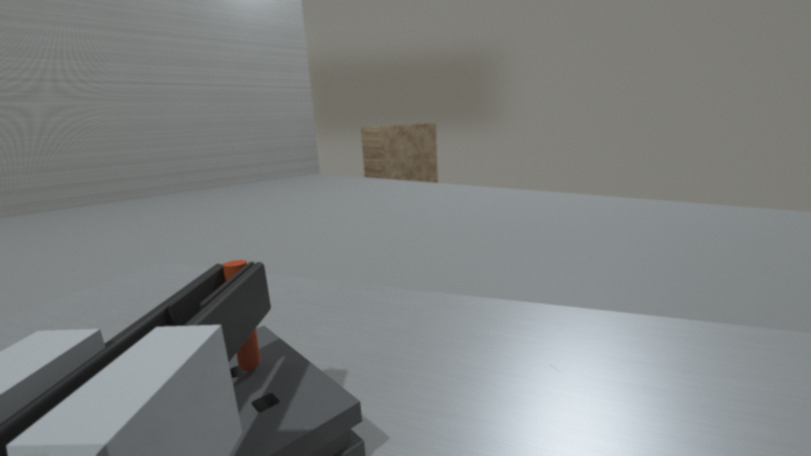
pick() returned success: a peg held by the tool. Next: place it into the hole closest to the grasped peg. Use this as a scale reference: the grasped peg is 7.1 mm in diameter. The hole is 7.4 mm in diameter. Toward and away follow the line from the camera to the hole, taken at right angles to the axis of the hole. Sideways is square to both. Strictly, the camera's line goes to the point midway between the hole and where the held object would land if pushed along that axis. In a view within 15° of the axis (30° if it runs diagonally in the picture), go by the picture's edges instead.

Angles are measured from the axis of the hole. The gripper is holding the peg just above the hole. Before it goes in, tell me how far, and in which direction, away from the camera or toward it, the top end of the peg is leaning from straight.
2 degrees, away from the camera

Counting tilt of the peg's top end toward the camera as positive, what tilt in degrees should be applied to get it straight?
2°
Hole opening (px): (237, 371)
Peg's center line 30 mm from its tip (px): (238, 285)
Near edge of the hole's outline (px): (238, 376)
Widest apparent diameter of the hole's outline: 24 px
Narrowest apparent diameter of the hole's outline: 11 px
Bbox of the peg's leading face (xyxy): [245, 366, 255, 371]
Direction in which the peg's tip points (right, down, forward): [0.05, 0.98, 0.20]
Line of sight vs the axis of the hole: 60°

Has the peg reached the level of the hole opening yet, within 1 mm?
Yes
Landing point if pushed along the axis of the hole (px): (250, 369)
